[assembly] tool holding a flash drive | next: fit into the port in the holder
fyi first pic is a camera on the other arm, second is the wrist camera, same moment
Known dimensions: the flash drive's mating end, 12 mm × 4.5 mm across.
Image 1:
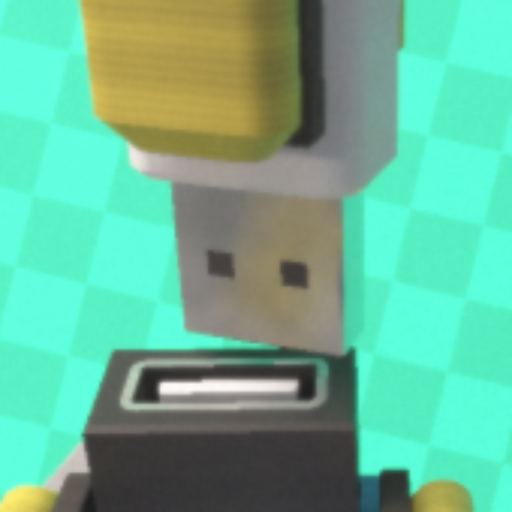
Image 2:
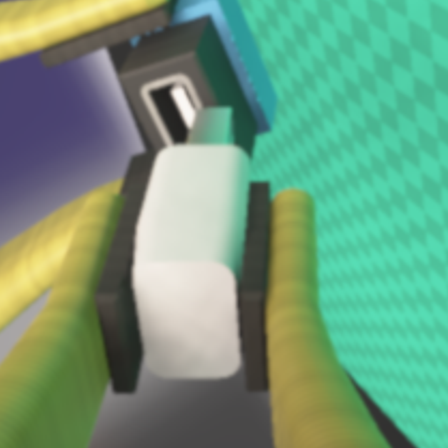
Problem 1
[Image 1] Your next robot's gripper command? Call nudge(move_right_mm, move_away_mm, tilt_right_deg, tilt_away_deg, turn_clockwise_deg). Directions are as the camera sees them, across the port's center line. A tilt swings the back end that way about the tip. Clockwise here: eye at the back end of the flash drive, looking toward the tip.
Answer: nudge(-3.6, -2.8, -1, -3, -19)

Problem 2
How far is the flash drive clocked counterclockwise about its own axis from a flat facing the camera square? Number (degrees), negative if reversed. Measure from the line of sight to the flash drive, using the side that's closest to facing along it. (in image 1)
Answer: -24.0

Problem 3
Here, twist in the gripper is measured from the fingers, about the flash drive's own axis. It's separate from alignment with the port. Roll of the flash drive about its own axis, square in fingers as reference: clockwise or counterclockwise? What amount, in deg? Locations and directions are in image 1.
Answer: 0.0°
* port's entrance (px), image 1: (226, 383)
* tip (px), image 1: (274, 332)
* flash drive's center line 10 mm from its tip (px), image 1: (267, 195)
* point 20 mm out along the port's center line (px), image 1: (196, 97)
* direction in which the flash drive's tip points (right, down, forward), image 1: [0.00, 0.86, 0.52]
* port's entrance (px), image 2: (184, 127)
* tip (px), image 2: (216, 150)
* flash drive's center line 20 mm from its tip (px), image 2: (200, 248)
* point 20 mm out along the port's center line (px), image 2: (151, 220)
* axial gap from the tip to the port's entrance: 2.1 mm
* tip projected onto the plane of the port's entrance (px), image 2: (218, 141)
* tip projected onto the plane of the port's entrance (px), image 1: (276, 358)
